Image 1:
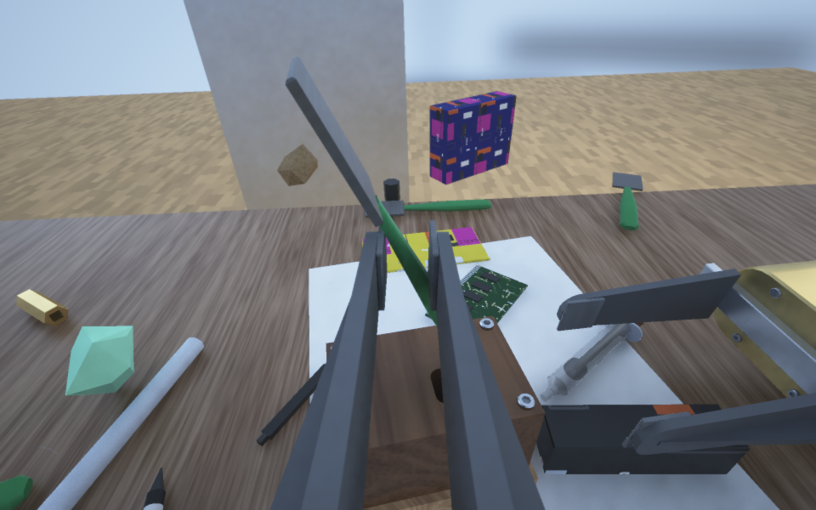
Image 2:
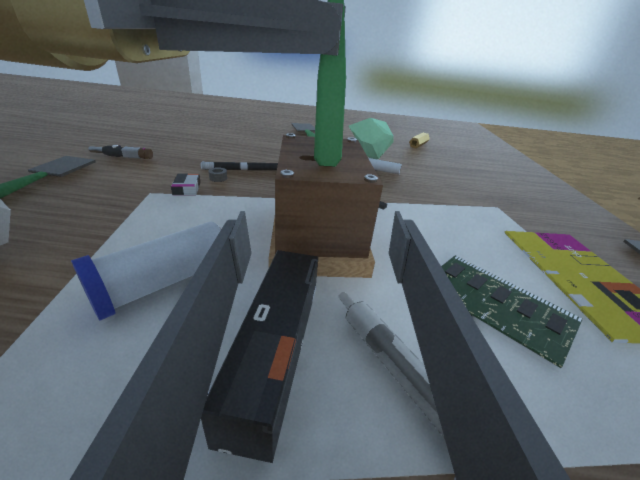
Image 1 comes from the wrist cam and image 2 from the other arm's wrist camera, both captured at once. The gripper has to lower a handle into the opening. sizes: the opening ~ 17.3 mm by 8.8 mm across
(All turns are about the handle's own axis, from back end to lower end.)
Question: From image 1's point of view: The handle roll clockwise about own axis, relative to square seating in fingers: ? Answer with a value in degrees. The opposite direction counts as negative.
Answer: -12.8
